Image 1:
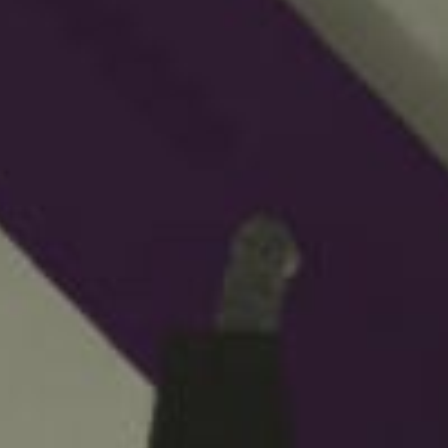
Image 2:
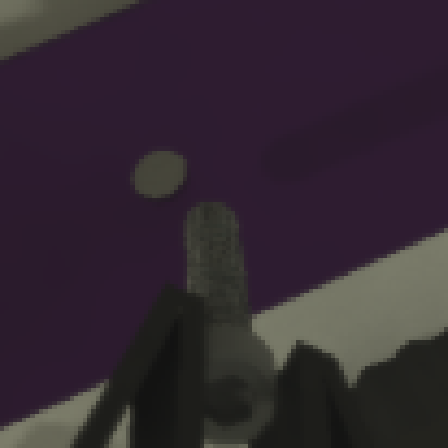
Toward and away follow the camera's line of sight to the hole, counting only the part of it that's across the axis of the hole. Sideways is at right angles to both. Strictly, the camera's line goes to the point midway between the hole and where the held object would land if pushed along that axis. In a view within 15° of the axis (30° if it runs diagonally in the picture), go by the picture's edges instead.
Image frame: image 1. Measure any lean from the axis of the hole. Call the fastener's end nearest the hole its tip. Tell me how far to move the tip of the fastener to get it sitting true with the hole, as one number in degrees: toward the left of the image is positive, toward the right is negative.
-7°

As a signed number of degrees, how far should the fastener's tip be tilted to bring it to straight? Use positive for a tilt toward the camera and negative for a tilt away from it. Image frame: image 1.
-9°

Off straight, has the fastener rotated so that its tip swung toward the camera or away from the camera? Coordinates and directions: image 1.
Toward the camera

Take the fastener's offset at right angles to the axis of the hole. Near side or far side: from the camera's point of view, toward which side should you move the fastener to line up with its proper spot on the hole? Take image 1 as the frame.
Far side

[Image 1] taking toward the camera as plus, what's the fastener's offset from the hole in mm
+3.3 mm

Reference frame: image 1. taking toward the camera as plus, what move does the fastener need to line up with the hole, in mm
-3.3 mm
